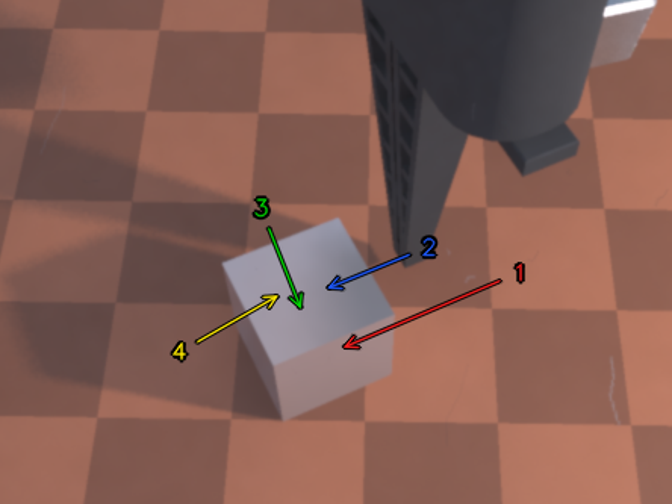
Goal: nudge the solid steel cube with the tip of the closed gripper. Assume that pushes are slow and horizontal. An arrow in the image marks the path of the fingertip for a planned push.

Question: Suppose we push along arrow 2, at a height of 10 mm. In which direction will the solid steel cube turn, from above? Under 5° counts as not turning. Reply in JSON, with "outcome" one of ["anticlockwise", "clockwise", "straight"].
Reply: {"outcome": "anticlockwise"}
